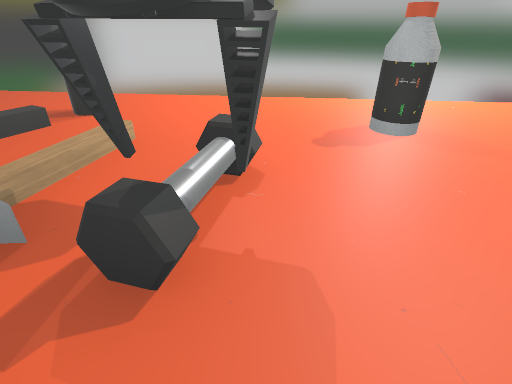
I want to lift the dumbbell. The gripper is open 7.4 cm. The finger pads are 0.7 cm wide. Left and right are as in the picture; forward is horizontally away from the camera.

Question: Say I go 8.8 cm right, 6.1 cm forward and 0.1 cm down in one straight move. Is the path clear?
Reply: No
